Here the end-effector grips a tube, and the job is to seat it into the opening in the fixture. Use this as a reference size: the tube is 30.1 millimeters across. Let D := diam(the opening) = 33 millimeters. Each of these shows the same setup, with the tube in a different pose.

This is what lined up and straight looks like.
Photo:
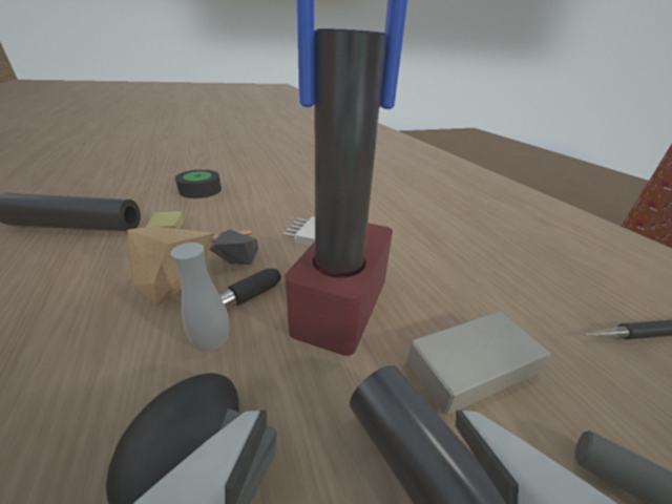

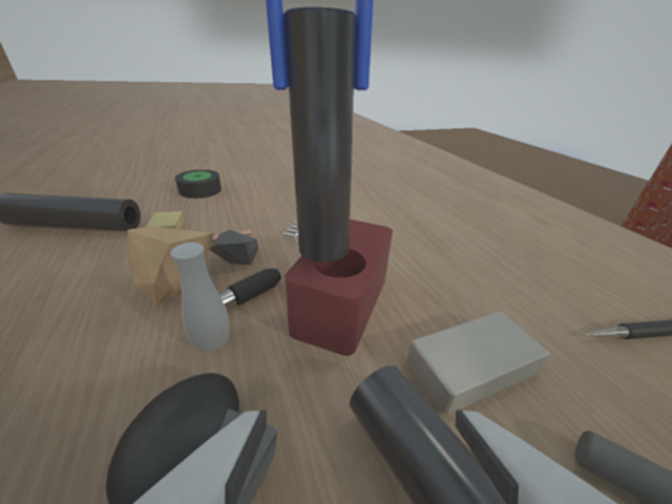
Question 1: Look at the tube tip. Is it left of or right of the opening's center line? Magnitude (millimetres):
9.4 mm left
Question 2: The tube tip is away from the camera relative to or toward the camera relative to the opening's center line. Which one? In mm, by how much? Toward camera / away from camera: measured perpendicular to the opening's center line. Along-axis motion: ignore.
0.8 mm away
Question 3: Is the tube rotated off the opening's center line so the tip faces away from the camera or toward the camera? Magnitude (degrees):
3° toward
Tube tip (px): [324, 248]
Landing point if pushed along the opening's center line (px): [323, 260]
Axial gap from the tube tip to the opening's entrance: 8.3 mm

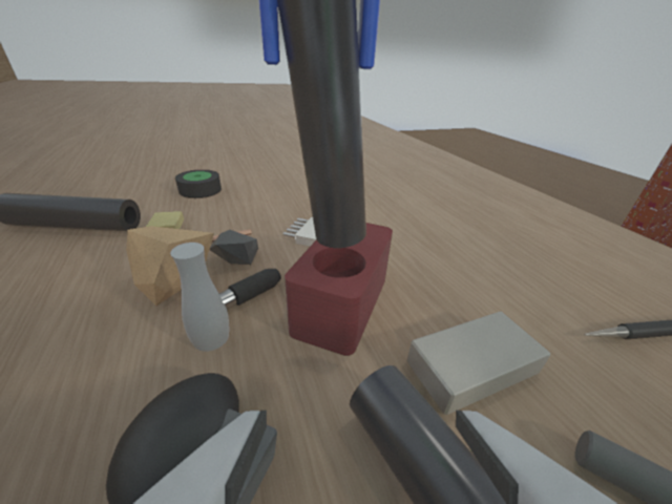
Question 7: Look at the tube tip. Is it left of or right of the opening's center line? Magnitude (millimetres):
0.1 mm right
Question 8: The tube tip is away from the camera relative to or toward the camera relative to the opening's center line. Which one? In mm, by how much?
2.4 mm away
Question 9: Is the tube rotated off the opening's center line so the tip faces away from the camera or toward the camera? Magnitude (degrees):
3° away
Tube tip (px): [340, 233]
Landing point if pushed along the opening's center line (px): [339, 259]
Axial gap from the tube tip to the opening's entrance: 18.3 mm

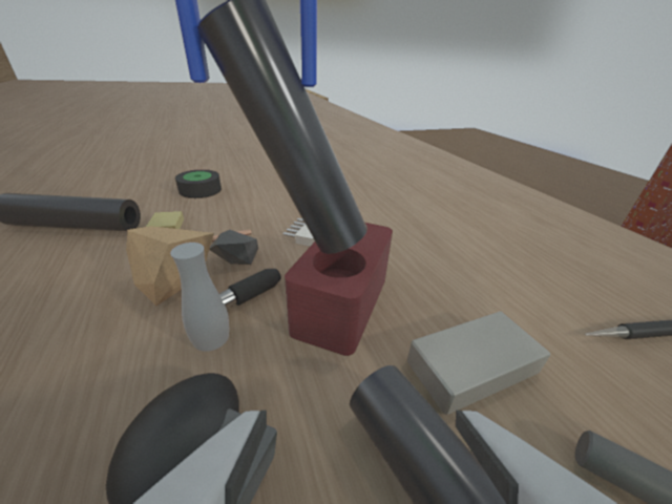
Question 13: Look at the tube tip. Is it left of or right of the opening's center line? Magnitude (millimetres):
1.3 mm right
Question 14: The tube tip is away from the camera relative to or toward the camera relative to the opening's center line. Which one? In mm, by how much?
2.4 mm toward
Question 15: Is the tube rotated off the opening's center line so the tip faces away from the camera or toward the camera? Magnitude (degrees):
2° toward
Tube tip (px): [342, 237]
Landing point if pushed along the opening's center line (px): [341, 263]
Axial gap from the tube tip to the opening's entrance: 18.3 mm

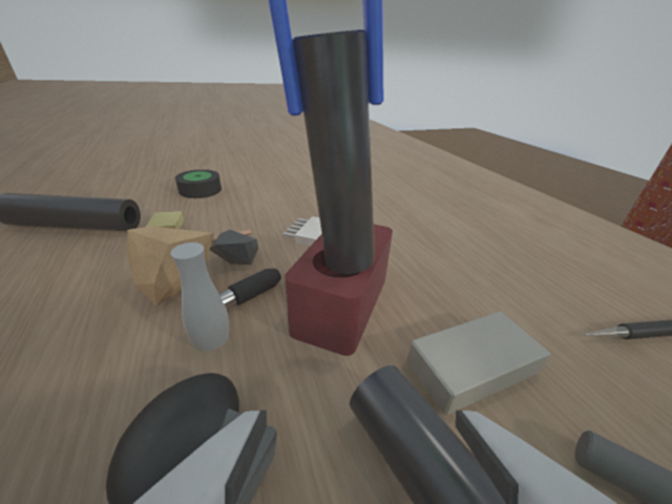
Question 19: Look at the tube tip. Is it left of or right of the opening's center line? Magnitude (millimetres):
6.5 mm right
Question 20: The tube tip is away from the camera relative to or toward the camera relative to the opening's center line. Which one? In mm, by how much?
0.6 mm away
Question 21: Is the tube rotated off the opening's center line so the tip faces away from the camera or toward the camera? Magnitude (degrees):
2° away
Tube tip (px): [350, 258]
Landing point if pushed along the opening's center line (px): [349, 261]
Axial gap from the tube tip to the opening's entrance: 2.2 mm

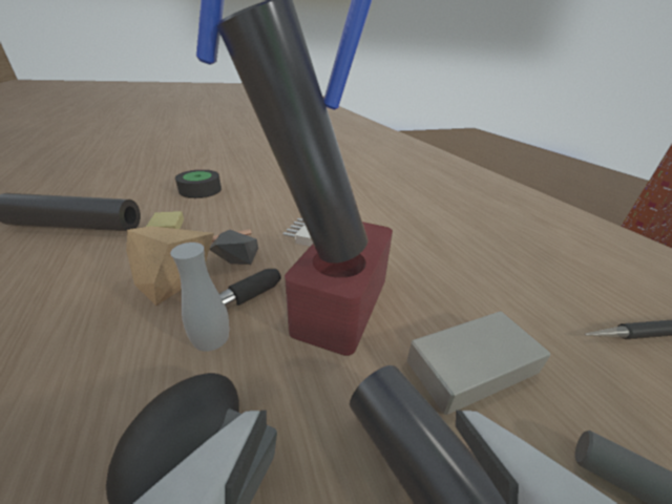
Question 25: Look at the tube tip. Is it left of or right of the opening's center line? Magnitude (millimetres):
1.5 mm right
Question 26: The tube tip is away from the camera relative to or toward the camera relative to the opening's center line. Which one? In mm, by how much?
3.5 mm toward
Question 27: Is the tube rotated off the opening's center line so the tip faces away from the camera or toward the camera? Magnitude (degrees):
4° away
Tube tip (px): [342, 245]
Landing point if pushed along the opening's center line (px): [341, 264]
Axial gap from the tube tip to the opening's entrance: 13.4 mm

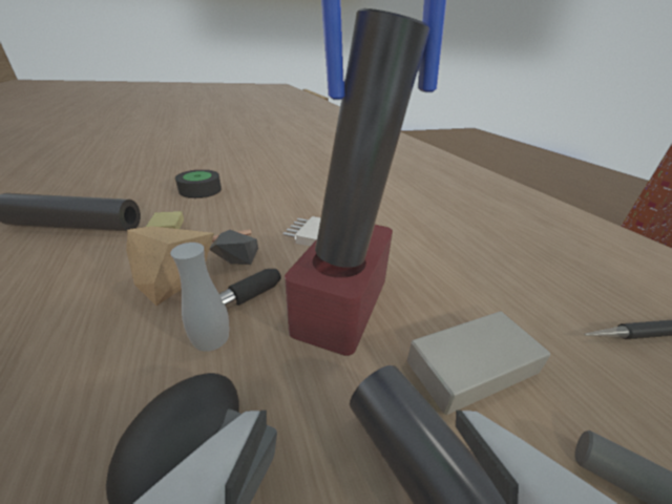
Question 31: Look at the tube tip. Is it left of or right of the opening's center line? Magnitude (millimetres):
0.4 mm right
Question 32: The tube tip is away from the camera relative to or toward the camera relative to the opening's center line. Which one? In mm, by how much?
2.9 mm toward
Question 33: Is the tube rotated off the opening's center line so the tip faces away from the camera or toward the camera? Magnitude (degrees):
1° toward
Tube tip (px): [340, 252]
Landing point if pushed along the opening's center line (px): [339, 264]
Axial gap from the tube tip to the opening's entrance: 8.6 mm

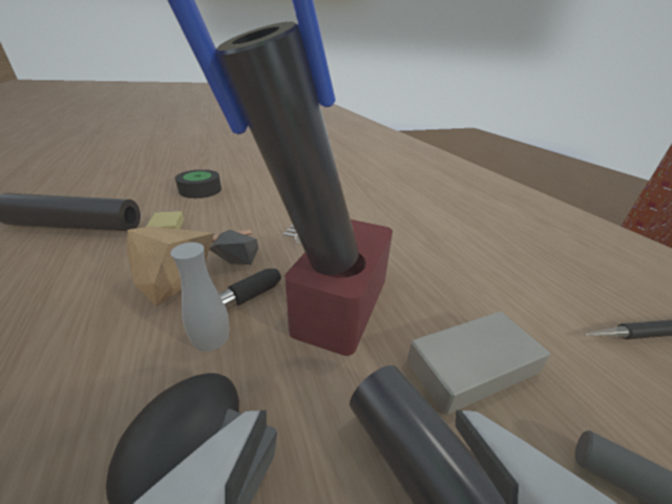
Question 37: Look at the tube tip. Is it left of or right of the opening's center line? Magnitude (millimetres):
3.3 mm left
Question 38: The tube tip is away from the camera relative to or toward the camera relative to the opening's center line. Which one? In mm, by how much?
1.6 mm toward
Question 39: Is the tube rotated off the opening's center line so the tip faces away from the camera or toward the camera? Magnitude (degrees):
13° away
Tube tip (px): [334, 255]
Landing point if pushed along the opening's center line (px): [333, 262]
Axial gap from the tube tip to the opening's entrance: 5.3 mm
